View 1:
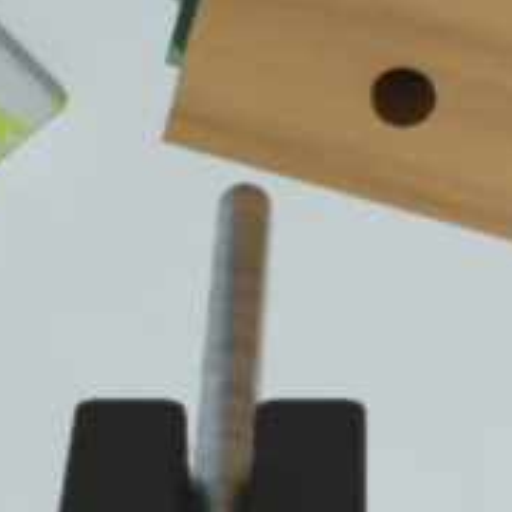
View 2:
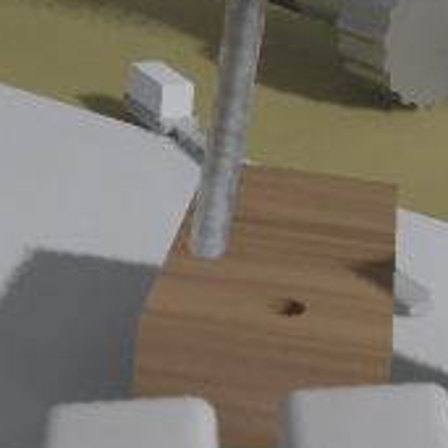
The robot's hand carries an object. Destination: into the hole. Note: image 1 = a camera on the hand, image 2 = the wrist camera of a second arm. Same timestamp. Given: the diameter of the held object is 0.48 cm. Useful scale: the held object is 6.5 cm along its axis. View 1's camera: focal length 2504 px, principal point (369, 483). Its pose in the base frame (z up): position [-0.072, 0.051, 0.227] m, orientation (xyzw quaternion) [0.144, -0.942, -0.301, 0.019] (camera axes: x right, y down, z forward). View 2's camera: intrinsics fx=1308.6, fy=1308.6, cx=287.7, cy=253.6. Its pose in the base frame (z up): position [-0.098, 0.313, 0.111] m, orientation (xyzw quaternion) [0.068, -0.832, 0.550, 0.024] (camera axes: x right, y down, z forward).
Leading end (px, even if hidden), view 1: (246, 196)
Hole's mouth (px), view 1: (402, 97)
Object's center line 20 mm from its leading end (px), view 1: (236, 327)
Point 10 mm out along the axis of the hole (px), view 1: (397, 151)
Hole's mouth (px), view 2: (284, 307)
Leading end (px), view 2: (205, 260)
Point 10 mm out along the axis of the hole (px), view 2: (293, 242)
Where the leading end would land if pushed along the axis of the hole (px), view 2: (199, 322)
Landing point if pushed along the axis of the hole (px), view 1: (255, 146)
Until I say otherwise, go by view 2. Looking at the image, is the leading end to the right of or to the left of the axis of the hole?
Left
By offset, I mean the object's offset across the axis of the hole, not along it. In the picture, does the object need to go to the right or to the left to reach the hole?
It needs to go to the right.
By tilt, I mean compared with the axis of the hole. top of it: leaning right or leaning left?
right
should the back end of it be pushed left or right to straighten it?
left
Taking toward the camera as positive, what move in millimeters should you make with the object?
-8 mm
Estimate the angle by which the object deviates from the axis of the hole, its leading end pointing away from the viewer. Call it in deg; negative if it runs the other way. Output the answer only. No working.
1.5
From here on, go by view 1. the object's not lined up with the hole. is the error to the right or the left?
to the left
